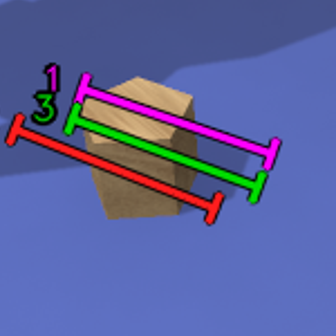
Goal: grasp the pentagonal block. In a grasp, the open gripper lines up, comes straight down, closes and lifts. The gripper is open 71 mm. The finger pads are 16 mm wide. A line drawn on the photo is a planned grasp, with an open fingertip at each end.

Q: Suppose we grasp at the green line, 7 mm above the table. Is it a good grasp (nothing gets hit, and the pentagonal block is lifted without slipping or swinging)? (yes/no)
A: yes
